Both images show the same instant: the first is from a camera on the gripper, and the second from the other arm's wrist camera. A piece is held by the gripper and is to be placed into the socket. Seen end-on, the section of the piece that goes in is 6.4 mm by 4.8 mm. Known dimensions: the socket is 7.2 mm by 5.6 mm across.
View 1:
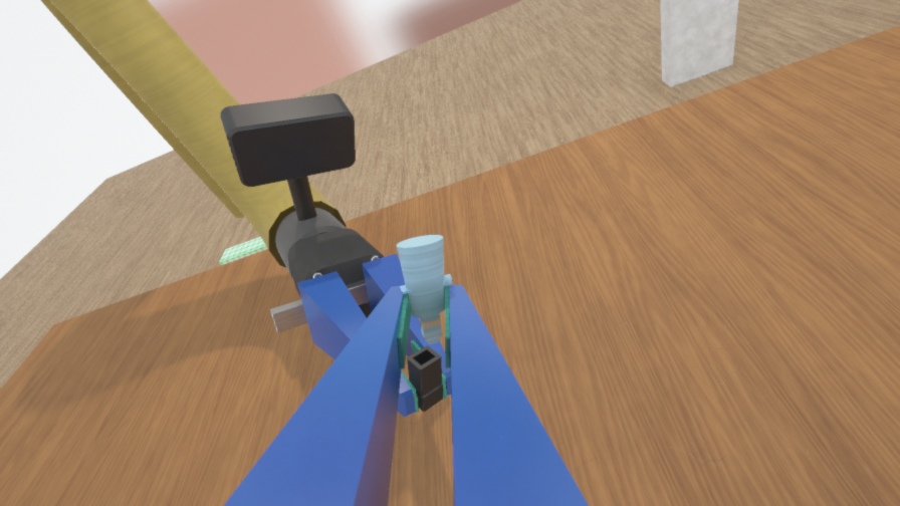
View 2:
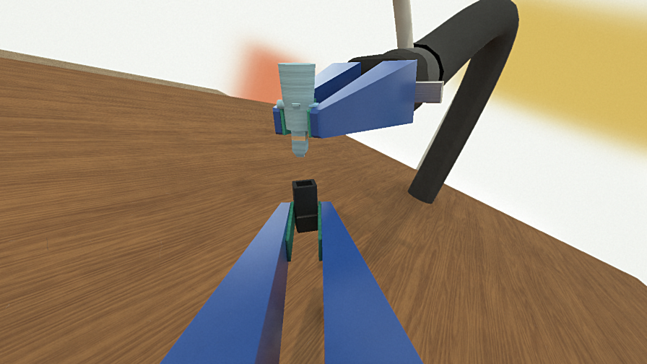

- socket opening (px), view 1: (424, 357)
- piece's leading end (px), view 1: (432, 341)
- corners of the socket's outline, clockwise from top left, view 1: (412, 358), (426, 349), (435, 356), (421, 365)
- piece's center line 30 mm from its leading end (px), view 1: (423, 268)
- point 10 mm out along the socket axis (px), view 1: (422, 337)
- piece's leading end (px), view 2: (300, 156)
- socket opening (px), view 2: (304, 183)
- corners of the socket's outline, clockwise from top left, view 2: (295, 182), (310, 180), (313, 184), (297, 186)
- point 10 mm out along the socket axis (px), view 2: (303, 162)
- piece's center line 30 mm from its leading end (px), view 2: (297, 89)
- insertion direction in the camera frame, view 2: [0.03, 0.92, 0.38]
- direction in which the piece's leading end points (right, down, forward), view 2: [0.01, 0.89, 0.46]
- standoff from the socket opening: 11 mm
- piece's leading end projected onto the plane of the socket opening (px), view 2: (302, 179)
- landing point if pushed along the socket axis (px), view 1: (433, 364)

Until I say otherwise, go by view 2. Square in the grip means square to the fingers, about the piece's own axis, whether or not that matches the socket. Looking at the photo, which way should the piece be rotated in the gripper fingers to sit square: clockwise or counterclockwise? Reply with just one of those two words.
clockwise

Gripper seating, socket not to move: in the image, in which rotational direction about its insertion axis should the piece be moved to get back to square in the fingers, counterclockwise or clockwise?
Clockwise

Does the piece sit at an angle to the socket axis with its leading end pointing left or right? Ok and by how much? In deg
left, 1°

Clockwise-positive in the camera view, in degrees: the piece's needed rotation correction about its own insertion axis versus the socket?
-23°

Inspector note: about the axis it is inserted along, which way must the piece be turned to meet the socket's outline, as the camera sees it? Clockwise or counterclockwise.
counterclockwise

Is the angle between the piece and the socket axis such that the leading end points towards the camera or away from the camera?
away

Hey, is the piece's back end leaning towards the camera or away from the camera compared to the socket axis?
towards

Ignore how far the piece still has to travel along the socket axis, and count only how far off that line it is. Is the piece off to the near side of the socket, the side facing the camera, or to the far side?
far

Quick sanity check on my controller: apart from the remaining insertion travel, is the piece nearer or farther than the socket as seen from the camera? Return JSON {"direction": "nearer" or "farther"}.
{"direction": "farther"}

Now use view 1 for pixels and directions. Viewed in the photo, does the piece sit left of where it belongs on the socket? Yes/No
No

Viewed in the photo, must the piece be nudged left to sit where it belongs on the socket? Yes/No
Yes
